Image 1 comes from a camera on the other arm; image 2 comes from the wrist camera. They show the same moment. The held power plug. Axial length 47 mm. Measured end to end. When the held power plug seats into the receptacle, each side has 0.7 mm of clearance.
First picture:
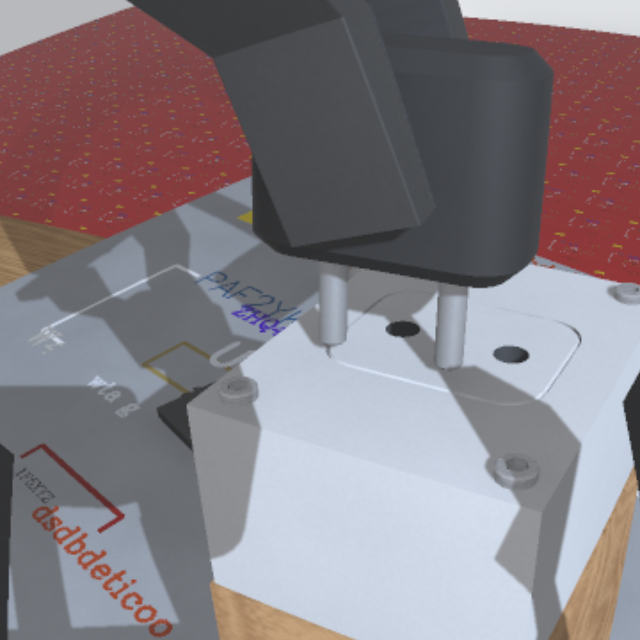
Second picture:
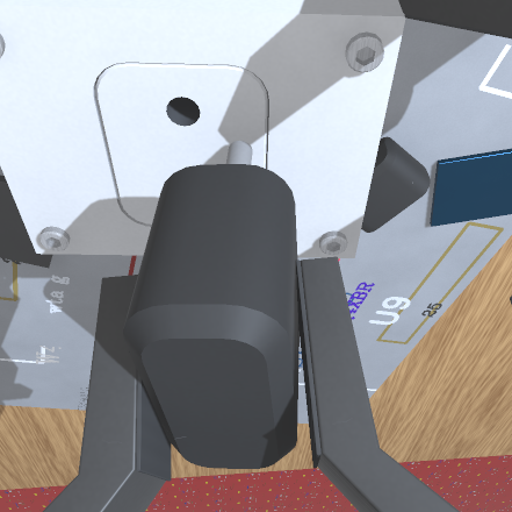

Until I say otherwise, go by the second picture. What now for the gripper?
Tilt the held power plug's back end 4° right, pivoting on its tip. Twist it 6° clockwise, as seen from its back end. Move the held power plug 11.4 mm left and 5.3 mm towards the camera. Then push it straight in.
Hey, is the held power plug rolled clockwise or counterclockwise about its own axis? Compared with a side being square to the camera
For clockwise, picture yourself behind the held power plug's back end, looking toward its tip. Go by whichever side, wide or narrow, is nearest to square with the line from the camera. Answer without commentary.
counterclockwise
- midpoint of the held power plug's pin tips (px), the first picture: (389, 352)
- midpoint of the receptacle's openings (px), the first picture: (455, 341)
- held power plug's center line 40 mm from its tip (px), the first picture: (398, 91)
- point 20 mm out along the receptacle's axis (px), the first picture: (459, 224)
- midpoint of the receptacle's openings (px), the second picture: (187, 156)
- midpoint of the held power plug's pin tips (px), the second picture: (245, 190)
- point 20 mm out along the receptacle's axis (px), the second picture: (177, 234)
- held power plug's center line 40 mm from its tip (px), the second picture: (223, 369)
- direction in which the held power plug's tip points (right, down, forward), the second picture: [0.05, -0.75, 0.66]
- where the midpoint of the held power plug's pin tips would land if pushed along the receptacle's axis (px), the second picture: (246, 184)
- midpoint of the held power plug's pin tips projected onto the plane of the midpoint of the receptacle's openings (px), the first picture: (389, 362)
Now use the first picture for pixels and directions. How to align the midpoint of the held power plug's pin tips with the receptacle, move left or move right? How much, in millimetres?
right, 10.4 mm
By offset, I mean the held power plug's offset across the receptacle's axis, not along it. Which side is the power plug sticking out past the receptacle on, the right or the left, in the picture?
left
